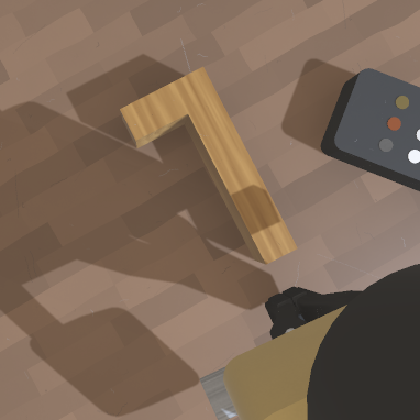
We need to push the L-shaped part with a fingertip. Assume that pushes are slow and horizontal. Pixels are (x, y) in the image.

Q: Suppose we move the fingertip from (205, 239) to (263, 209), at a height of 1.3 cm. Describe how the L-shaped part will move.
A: It slides, and turns counterclockwise by about 25° (seen from above).

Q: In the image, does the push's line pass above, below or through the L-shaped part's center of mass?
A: Below it

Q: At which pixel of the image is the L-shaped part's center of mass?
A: (213, 156)

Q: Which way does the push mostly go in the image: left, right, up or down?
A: right
